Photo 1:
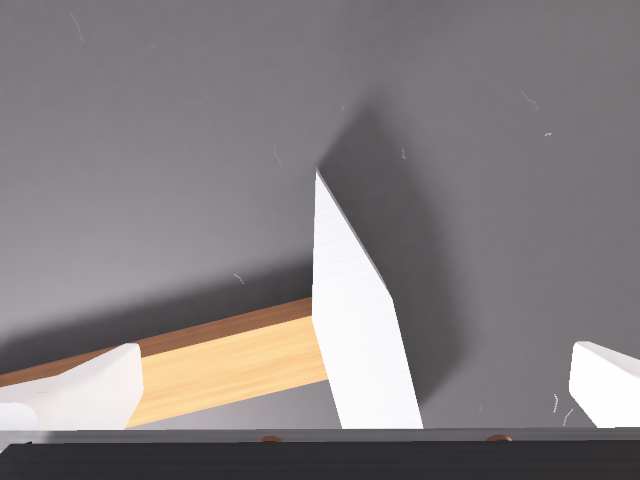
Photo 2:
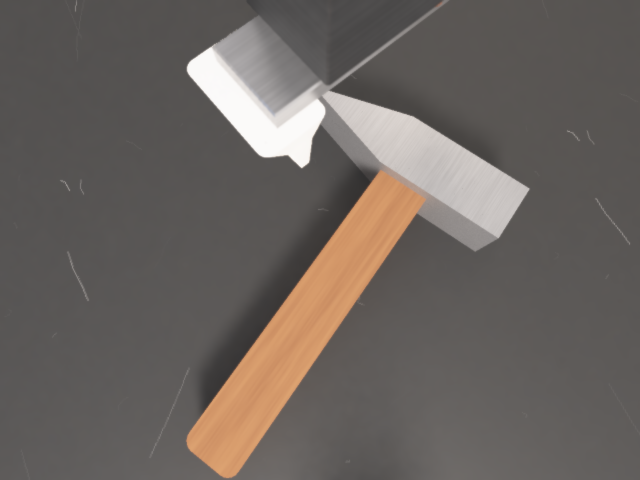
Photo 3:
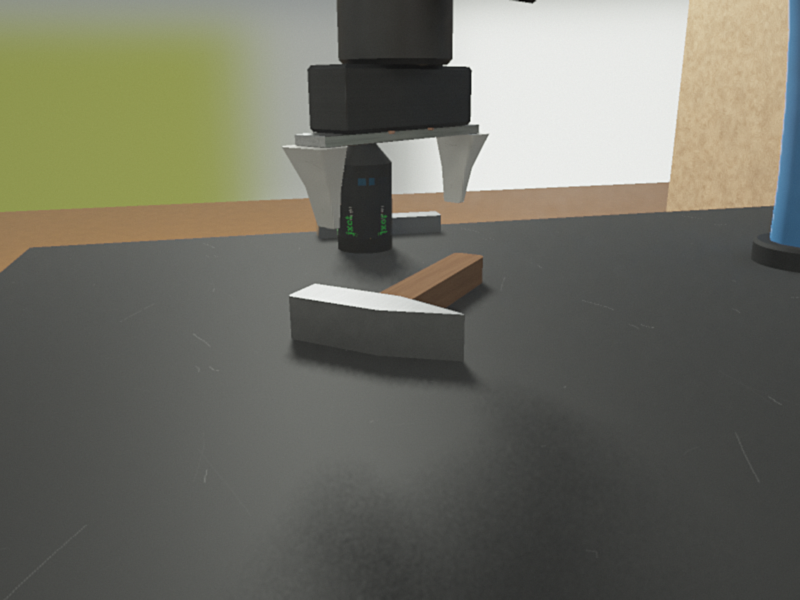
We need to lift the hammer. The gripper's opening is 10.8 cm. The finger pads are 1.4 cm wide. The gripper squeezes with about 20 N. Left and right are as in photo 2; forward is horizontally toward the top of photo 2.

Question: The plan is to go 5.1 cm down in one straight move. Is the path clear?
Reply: Yes.
